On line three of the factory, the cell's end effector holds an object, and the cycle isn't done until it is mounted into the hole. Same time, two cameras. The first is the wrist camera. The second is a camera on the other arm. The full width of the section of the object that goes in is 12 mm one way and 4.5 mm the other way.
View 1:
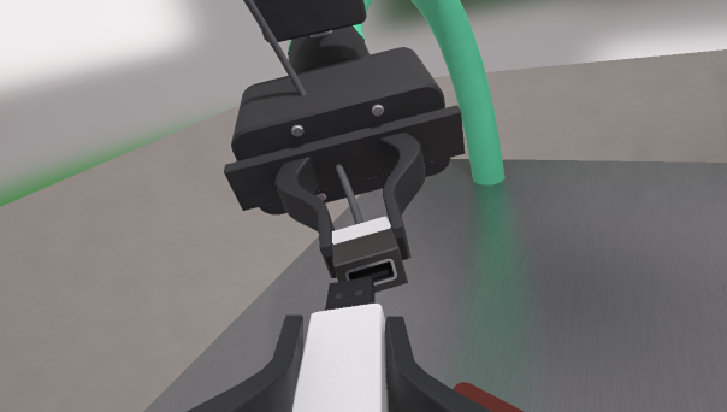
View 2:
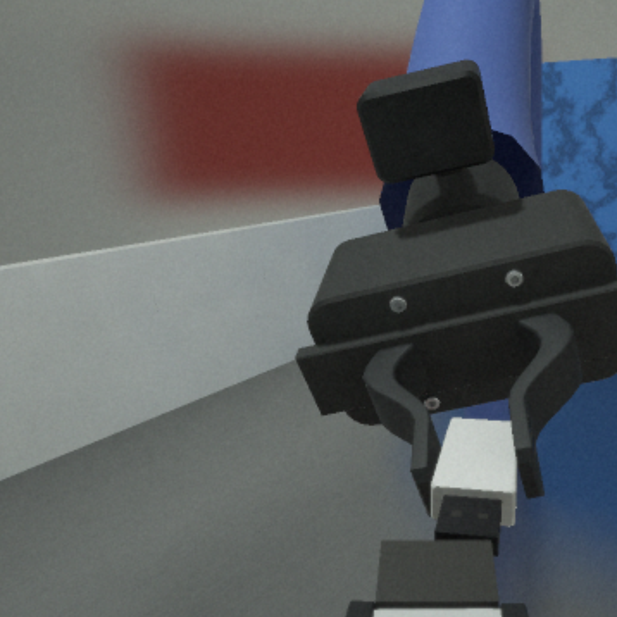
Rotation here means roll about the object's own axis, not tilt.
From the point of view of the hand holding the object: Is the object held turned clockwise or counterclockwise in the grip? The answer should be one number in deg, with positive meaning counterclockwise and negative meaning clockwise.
14.5
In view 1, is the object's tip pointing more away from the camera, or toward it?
Away
